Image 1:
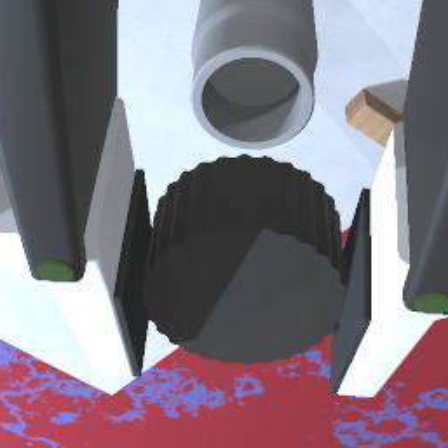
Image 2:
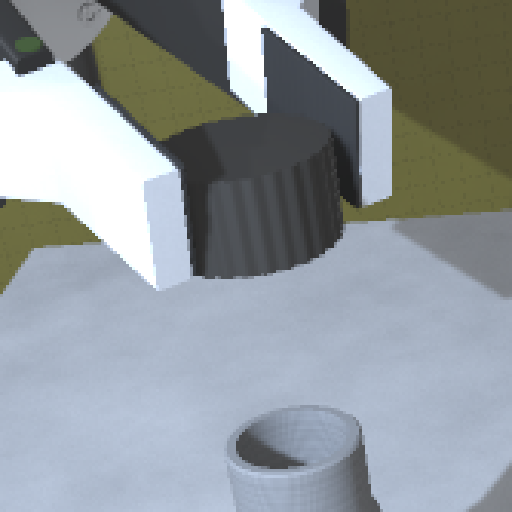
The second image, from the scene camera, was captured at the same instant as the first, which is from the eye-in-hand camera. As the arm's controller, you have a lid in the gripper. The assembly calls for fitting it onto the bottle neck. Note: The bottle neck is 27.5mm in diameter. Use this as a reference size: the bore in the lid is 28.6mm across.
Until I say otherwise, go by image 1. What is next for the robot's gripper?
It's lined up and straight, so slide it straight on.
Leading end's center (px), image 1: [246, 229]
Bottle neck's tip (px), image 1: [252, 101]
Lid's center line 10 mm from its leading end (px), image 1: [245, 269]
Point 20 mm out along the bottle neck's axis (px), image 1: [250, 155]
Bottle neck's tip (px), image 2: [292, 438]
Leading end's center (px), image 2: [254, 239]
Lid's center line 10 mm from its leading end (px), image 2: [244, 187]
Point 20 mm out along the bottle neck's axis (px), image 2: [275, 347]
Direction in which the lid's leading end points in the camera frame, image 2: [0.12, 0.81, 0.57]
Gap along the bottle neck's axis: 42 mm
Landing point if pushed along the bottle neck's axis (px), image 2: [291, 438]
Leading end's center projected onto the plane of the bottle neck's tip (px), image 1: [252, 101]
